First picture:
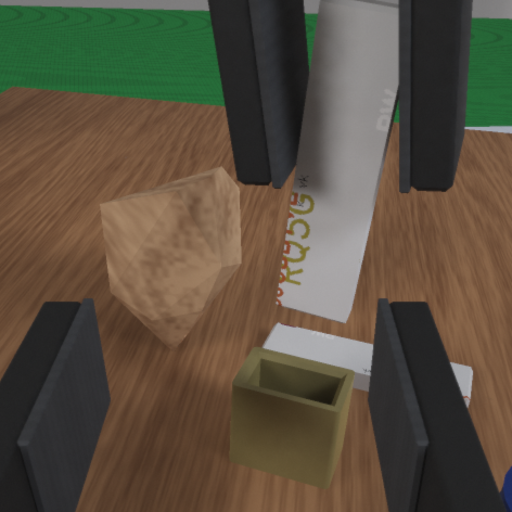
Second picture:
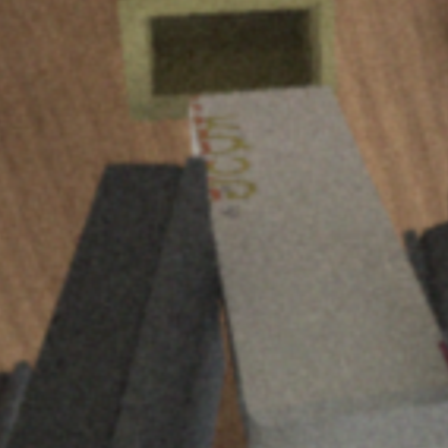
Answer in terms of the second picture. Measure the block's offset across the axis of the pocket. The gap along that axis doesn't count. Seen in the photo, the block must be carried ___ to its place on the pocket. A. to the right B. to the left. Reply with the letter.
B
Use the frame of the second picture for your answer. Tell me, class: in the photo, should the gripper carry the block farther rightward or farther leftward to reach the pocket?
It should carry it farther leftward.
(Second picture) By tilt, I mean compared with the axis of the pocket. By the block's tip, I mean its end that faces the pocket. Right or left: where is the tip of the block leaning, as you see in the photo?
left
